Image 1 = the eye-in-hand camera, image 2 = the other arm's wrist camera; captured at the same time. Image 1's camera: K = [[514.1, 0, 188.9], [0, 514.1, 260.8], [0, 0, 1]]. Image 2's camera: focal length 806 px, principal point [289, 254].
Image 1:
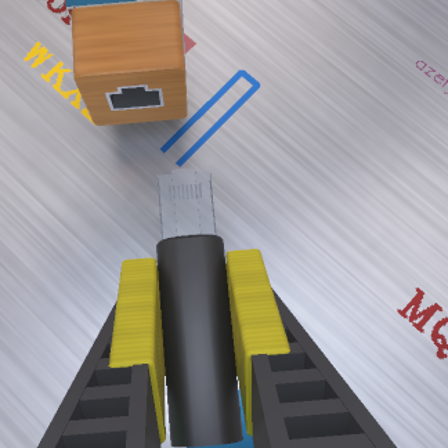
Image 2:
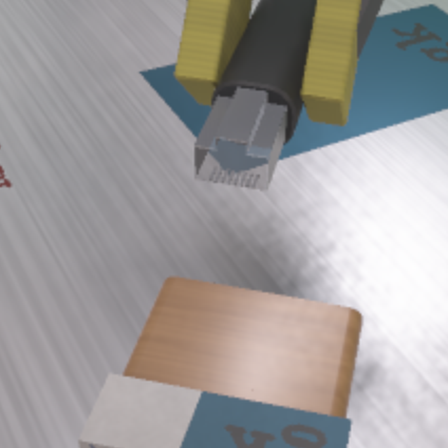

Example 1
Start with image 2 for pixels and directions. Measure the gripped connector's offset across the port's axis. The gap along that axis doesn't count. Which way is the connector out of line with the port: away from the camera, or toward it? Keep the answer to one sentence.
It is out of line toward the camera.
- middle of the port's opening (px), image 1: [135, 99]
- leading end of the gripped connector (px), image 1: [184, 177]
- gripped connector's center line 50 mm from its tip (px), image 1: [204, 408]
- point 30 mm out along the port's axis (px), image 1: [143, 212]
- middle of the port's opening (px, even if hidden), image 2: [259, 355]
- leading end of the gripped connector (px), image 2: [230, 169]
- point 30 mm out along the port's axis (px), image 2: [298, 220]
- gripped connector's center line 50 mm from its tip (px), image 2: [291, 23]
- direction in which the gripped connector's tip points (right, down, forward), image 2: [-0.19, 0.66, -0.73]
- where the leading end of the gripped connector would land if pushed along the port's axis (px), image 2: [182, 284]
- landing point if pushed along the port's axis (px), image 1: [175, 71]
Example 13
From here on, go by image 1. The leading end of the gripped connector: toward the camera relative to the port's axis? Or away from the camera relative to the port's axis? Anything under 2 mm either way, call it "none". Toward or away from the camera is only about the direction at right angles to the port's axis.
toward
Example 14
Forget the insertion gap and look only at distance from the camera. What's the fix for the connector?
Move it away from the camera.
